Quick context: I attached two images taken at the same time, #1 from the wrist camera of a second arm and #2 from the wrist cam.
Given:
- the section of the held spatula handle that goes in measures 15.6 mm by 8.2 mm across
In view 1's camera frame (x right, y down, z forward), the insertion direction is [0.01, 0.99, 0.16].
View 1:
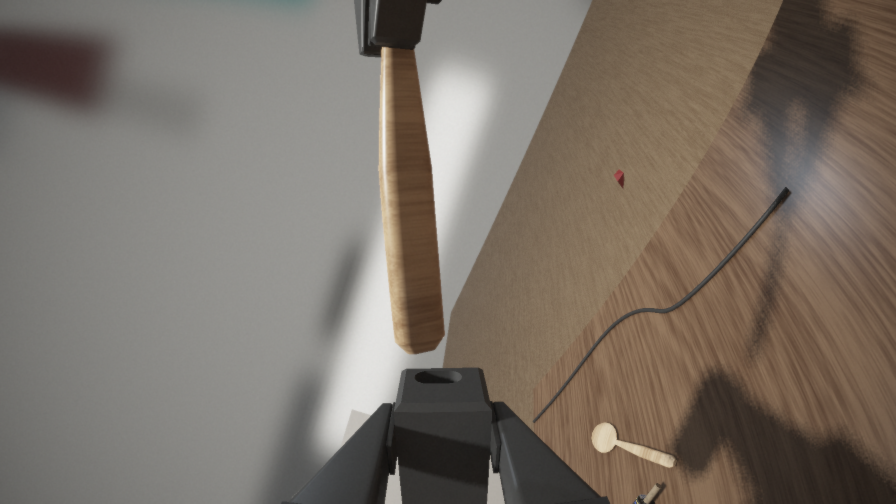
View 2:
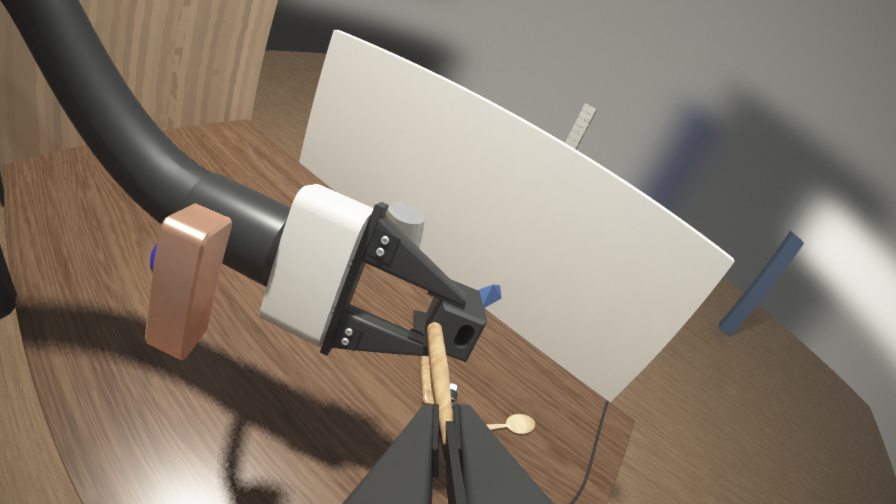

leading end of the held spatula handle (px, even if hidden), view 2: [434, 332]
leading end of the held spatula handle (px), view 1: [421, 350]
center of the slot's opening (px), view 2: [464, 336]

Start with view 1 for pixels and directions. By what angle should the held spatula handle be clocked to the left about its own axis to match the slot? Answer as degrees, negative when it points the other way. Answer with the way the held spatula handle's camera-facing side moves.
24

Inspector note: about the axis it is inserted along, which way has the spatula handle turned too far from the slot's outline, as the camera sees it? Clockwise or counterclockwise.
counterclockwise
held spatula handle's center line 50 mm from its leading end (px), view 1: [406, 181]
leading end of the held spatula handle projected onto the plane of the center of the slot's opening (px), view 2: [435, 318]

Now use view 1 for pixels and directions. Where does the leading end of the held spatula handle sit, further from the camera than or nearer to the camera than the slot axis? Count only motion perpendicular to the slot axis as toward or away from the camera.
nearer
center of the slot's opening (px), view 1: [438, 376]

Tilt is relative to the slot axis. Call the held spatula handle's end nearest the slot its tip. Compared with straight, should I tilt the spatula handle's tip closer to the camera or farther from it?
Farther from the camera.

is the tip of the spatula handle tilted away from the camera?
no
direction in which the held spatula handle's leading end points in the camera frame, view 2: [-0.07, -0.18, 0.98]

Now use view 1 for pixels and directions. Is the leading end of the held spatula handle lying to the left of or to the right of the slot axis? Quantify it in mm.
left, 5.4 mm

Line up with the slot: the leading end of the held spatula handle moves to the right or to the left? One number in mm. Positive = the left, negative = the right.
-5.4
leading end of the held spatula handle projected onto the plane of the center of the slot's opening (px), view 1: [423, 408]
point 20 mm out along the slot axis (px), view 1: [437, 327]

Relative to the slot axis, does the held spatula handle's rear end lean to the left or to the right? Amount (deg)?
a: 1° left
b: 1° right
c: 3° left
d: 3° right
c

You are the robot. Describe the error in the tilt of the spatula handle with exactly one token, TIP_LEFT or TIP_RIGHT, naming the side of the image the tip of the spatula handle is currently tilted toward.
TIP_RIGHT
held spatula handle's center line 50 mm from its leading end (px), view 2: [439, 374]

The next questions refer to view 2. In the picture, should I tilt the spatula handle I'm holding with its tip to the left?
No

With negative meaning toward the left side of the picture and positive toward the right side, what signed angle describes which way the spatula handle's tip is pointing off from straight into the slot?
-4°
